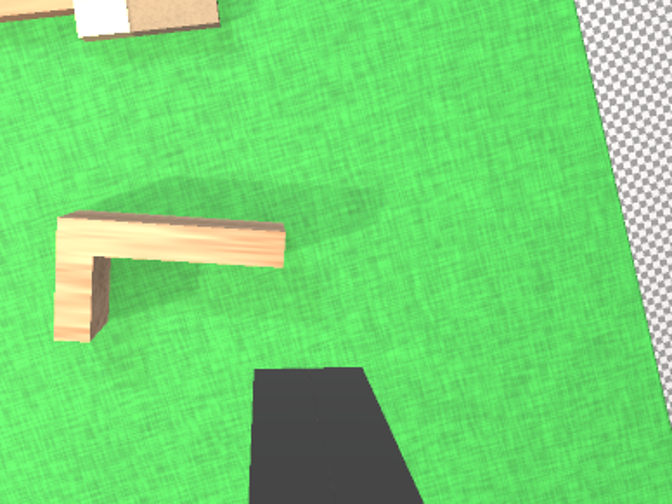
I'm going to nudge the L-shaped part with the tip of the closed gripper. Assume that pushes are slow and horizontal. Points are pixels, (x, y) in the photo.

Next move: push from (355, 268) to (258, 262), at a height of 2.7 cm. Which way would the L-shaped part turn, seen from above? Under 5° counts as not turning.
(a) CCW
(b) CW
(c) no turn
c

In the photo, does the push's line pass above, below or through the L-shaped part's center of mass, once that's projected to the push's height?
Through it
